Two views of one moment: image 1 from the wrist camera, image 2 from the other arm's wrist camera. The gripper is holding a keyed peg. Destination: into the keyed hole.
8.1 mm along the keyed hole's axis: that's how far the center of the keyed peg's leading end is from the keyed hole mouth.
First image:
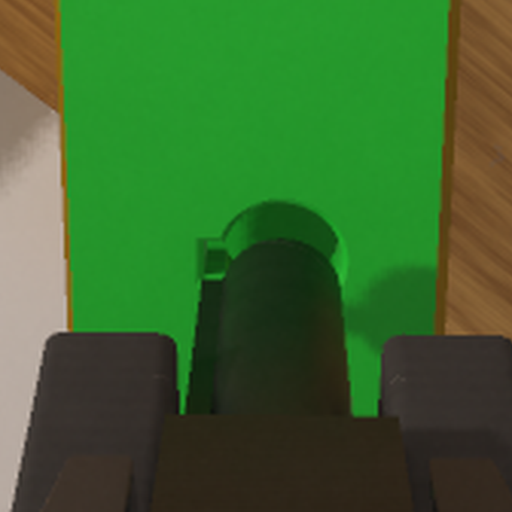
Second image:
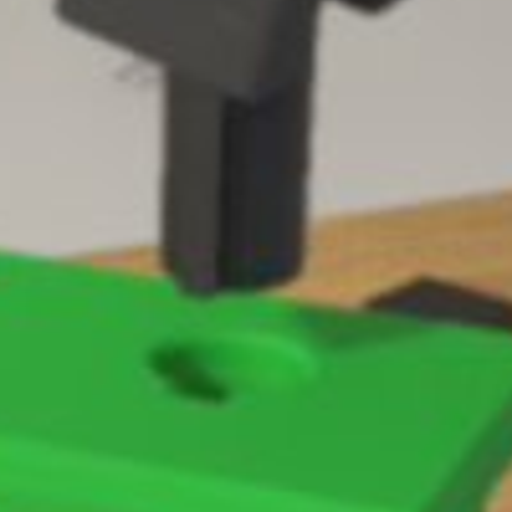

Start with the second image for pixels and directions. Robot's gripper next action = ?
It's lined up and straight, so guide it straight in.
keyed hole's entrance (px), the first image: x=281, y=261
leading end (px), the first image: x=281, y=291
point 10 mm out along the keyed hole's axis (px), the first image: x=282, y=301
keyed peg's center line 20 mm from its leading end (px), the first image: x=281, y=390
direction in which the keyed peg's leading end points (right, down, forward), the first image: [0.02, -0.30, 0.95]
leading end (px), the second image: x=231, y=269
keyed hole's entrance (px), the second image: x=231, y=361
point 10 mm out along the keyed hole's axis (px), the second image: x=235, y=247
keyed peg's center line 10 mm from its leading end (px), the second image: x=236, y=151
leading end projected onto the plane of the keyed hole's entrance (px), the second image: x=227, y=361
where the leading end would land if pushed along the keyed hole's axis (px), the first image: x=280, y=259
